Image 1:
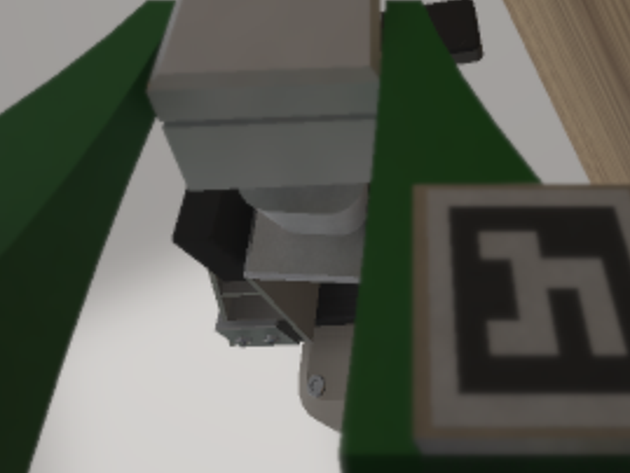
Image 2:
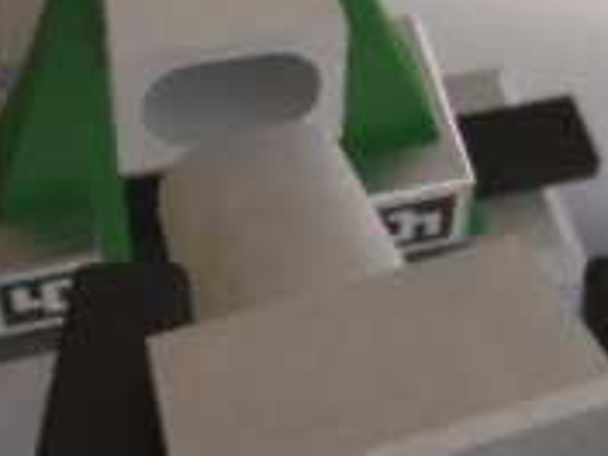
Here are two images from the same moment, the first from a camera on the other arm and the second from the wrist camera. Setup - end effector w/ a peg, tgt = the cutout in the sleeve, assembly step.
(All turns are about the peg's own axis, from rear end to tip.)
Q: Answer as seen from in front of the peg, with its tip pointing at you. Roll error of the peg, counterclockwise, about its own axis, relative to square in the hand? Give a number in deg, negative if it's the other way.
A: -5
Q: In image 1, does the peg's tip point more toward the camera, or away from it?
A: toward
